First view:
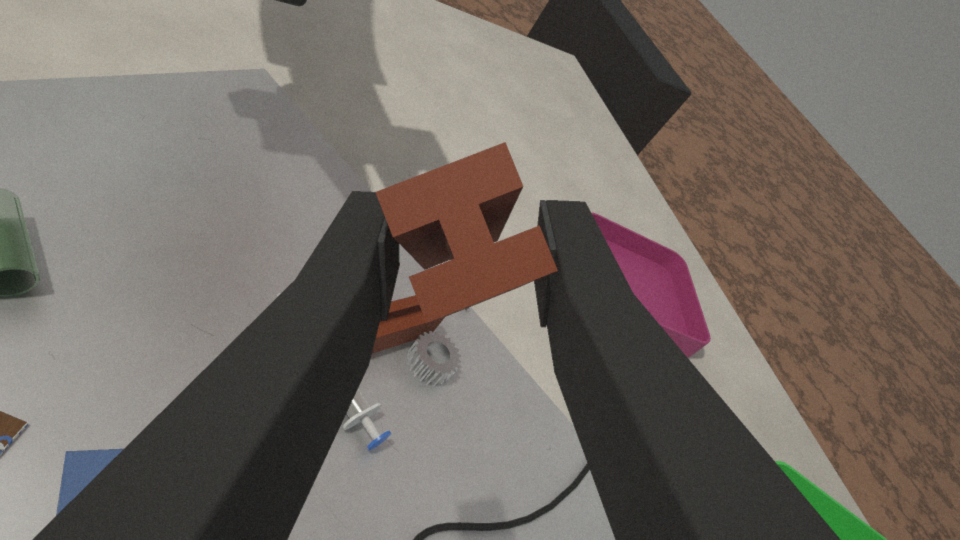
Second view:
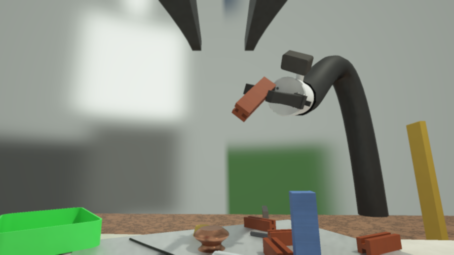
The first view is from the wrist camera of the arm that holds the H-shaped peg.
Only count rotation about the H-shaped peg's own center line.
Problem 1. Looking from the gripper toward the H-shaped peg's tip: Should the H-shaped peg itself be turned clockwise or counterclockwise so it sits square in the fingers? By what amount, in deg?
clockwise, 24 degrees
